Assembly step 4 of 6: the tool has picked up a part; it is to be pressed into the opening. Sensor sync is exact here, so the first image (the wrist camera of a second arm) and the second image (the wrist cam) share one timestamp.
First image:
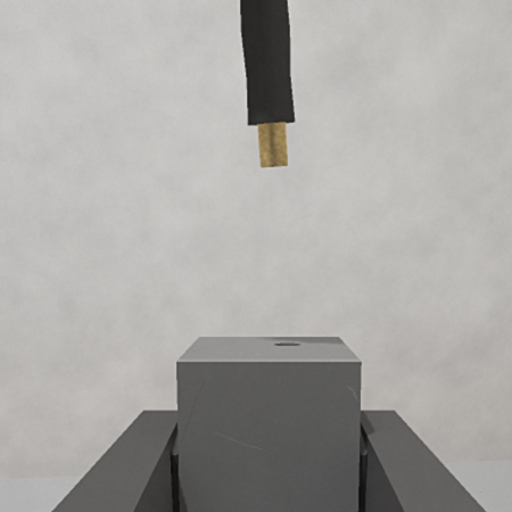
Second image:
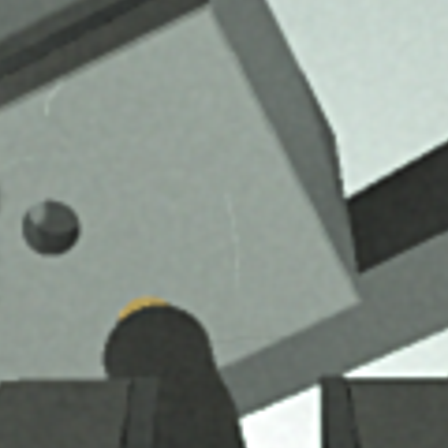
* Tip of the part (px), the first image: (274, 166)
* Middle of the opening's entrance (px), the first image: (287, 344)
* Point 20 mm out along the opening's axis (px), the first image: (288, 220)
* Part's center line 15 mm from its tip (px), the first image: (267, 56)
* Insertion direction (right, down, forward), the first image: [0.00, 0.98, 0.19]
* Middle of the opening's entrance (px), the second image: (51, 228)
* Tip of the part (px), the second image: (147, 325)
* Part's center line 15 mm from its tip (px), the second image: (174, 407)
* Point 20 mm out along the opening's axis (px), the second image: (30, 312)
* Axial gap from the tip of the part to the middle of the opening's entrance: 27.4 mm
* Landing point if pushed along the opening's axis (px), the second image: (159, 208)
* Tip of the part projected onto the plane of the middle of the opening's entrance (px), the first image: (274, 350)
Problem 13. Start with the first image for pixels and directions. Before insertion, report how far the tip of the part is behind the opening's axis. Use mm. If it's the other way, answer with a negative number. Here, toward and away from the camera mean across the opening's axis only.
-8.2
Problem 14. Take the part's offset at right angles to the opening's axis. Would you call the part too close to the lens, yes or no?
Yes
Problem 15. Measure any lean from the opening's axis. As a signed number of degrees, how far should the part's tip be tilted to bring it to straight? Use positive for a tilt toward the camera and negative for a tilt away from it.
+7°
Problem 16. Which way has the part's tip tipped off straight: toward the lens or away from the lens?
Away from the lens, by 7°.
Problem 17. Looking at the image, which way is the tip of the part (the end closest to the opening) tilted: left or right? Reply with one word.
right
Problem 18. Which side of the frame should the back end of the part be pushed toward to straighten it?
Right
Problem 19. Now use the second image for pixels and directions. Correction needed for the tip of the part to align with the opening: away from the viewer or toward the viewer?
Away
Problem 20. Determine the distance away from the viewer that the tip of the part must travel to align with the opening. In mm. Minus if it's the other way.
3.1
